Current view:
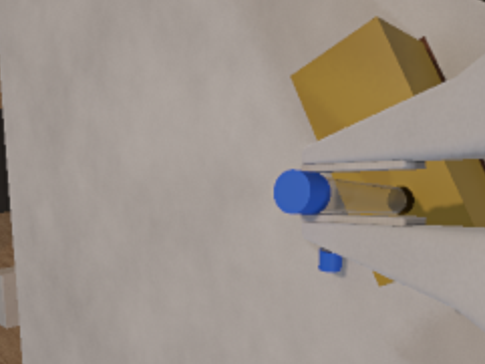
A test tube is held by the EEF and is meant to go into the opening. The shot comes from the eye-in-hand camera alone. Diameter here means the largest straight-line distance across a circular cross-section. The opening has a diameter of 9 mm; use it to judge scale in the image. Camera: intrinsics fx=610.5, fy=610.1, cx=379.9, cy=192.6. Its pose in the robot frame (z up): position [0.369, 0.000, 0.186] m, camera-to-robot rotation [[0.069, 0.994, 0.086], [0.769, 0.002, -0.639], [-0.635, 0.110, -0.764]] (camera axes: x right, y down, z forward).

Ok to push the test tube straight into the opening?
Not yet. Tilt the test tube's tail end 3° toward the bottom of the picture, pivoting on its tip. Move the test tube 0.8 mm to the far side. Then guide it straight in.

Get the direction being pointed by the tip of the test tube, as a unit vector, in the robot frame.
[0.16, -0.21, -0.96]

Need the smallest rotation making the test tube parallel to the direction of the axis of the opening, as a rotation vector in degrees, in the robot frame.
[-1, 3, -1]

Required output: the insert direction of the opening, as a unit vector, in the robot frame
[0.11, -0.23, -0.97]

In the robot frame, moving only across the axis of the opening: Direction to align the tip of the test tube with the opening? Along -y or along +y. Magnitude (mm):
0.8 mm -y

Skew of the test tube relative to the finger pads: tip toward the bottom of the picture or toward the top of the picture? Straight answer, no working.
down

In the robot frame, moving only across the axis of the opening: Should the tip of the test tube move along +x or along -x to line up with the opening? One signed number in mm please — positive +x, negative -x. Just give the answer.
0.0
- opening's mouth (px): (400, 200)
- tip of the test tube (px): (394, 200)
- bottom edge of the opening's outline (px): (401, 215)
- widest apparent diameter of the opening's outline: 30 px
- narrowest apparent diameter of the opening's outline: 27 px
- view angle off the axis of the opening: 25°
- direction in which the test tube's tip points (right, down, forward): [0.46, 0.05, 0.89]
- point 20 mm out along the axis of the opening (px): (370, 201)
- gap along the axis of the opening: 6.0 mm
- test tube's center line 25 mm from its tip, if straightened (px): (353, 201)
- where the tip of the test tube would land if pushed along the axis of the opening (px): (403, 200)
